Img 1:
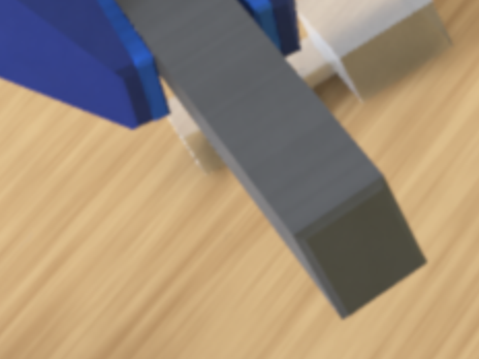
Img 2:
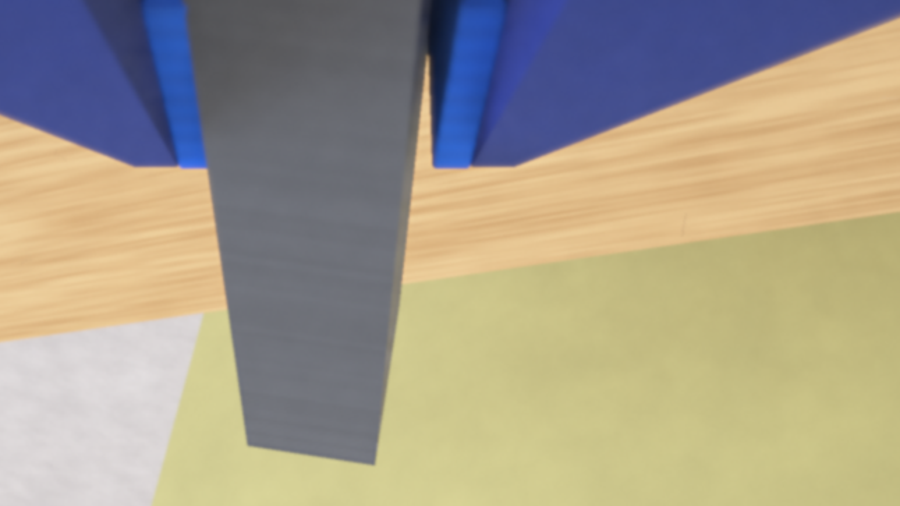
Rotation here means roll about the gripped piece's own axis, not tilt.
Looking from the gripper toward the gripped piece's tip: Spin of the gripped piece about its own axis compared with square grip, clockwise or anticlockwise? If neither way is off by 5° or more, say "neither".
Clockwise
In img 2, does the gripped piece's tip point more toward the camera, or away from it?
Away
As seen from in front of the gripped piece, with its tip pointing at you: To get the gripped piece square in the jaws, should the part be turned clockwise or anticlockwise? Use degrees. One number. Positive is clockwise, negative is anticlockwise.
9.3
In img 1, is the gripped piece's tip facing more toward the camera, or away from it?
Toward
